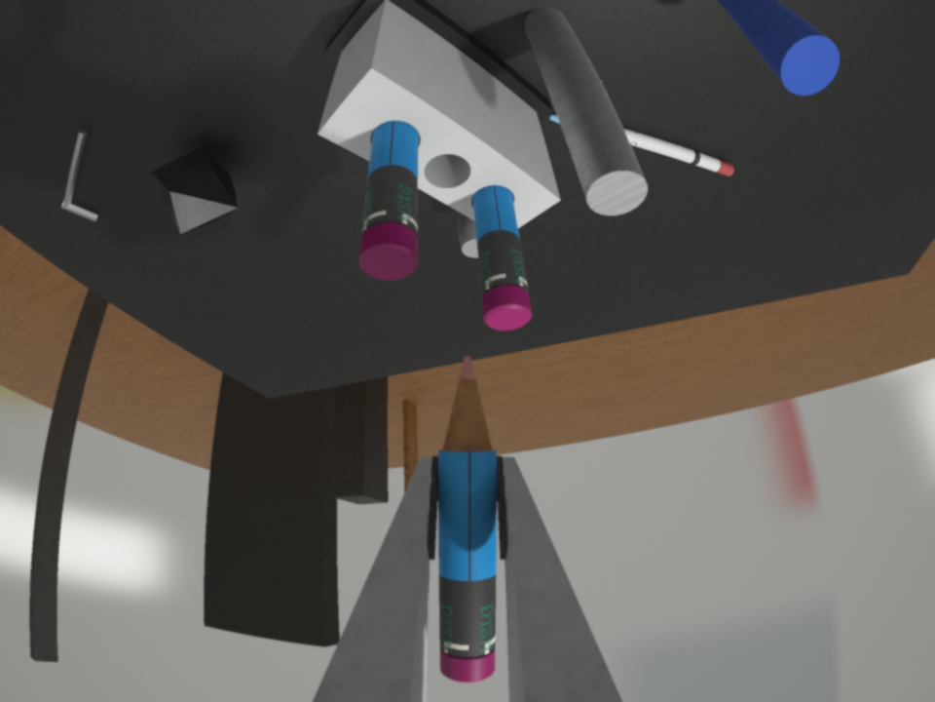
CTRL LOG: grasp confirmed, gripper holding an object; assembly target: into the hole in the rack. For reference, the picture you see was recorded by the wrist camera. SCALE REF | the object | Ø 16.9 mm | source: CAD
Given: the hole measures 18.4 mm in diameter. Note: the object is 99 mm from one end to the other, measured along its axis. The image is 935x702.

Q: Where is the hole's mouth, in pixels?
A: (447, 171)
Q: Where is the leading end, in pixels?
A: (467, 356)
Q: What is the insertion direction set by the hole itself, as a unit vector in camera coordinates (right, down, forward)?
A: [-0.06, -0.89, 0.45]
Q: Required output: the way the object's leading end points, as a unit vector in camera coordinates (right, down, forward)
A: [0.00, -0.99, 0.17]
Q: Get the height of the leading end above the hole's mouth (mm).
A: 80.4 mm
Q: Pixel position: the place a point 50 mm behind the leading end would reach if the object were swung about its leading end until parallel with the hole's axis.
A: (479, 529)
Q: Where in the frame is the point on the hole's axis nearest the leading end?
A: (457, 356)
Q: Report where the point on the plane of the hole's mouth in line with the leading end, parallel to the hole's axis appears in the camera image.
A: (455, 171)
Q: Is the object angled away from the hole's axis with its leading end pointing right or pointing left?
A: Right
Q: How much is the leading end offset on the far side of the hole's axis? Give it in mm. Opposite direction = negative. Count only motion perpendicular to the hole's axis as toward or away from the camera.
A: 0.2
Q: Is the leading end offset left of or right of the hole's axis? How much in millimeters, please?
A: Right, 2.9 mm
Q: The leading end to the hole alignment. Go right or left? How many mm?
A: Left, 2.9 mm
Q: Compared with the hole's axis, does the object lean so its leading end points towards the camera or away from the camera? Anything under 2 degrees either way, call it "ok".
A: Towards
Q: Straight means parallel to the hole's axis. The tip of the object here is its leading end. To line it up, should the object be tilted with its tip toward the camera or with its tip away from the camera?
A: Tilt it 17° with its tip away from the camera.
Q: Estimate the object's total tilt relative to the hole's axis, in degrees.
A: 17 degrees
